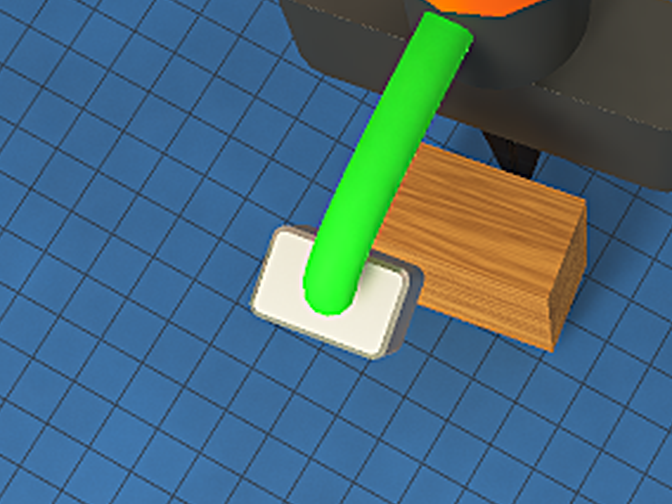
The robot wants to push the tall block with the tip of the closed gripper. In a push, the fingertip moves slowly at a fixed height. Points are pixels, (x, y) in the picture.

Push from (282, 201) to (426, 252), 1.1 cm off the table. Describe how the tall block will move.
It slides along with almost no turn.
